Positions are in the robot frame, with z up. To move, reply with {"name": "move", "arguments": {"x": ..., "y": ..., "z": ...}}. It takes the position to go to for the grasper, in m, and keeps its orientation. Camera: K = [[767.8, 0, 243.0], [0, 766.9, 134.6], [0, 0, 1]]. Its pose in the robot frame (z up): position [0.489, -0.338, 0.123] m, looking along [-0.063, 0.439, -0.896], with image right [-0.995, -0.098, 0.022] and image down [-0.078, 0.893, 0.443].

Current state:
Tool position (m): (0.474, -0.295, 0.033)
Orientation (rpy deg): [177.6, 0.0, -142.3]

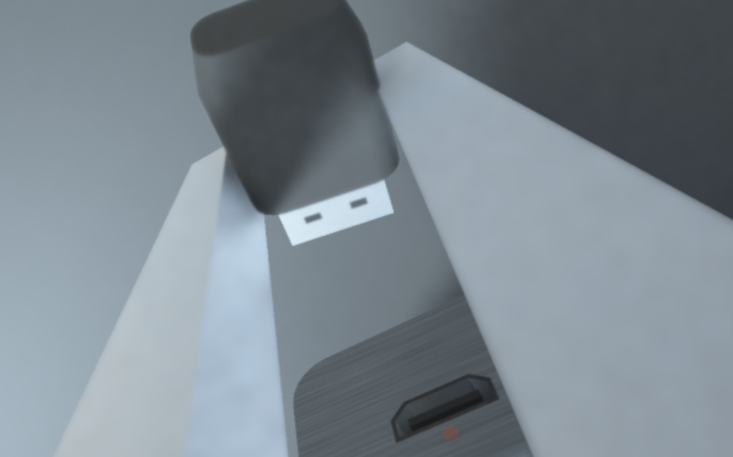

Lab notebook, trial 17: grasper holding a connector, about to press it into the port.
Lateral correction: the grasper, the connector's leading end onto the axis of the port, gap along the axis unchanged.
{"name": "move", "arguments": {"x": 0.475, "y": -0.294, "z": 0.039}}
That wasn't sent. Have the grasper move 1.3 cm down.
{"name": "move", "arguments": {"x": 0.474, "y": -0.295, "z": 0.020}}
